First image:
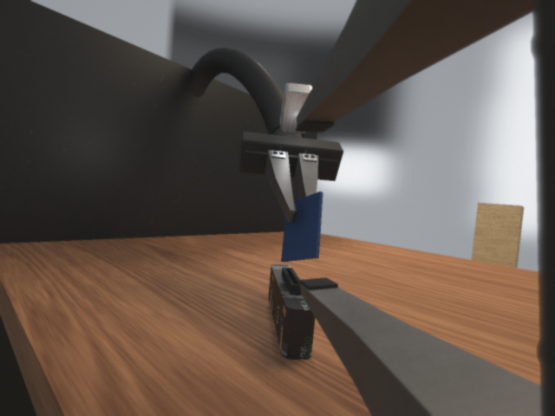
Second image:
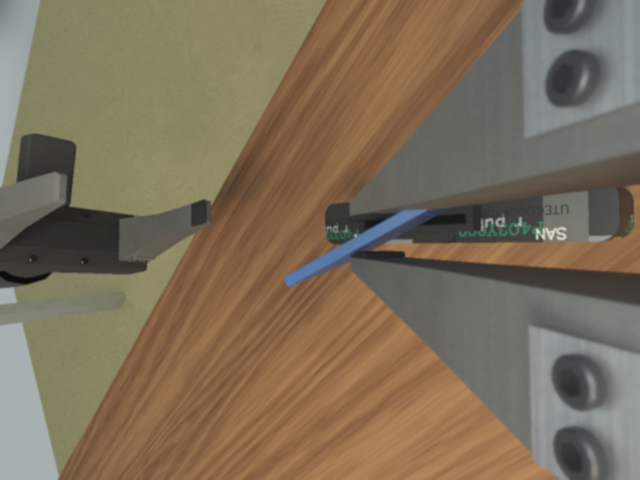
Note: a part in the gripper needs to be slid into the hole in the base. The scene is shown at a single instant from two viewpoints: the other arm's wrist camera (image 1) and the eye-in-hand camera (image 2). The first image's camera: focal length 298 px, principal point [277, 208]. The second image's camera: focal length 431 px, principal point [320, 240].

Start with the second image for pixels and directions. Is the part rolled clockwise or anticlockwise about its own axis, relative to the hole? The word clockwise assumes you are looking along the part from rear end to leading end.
anticlockwise
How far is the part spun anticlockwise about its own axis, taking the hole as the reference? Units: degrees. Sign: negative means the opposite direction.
26.0
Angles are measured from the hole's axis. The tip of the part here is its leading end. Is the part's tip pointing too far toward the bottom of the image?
No
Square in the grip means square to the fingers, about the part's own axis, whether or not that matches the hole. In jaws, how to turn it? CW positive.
+26.7°
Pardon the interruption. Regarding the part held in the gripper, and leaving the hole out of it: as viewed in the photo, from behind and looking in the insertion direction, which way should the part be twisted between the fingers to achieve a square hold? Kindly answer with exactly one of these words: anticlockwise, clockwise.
clockwise
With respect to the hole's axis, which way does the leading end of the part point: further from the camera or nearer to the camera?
further
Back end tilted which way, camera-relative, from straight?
Toward the camera.
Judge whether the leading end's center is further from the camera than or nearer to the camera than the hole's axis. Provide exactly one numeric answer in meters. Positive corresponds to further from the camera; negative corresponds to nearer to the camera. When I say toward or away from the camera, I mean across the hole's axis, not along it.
-0.0021
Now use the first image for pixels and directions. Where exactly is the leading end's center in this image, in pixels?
[298, 260]
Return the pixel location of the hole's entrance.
[291, 275]
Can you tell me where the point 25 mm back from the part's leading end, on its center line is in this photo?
[300, 234]
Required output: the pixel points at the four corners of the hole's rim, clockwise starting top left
[285, 268], [289, 268], [299, 284], [294, 284]
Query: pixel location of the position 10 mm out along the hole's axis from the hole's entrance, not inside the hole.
[292, 265]
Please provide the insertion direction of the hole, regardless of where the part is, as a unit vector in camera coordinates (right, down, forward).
[-0.09, 1.00, 0.04]
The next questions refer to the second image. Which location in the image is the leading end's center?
[396, 232]
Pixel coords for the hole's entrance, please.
[409, 221]
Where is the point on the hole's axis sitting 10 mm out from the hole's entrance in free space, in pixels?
[398, 221]
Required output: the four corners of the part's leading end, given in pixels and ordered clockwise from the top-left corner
[344, 256], [449, 198], [454, 206], [348, 263]
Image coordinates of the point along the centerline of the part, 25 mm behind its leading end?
[382, 236]
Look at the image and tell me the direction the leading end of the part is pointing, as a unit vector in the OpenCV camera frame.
[0.38, -0.08, 0.92]
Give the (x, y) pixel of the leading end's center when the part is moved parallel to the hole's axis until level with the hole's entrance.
[413, 232]
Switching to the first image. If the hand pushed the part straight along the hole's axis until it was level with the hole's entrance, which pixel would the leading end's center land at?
[297, 275]
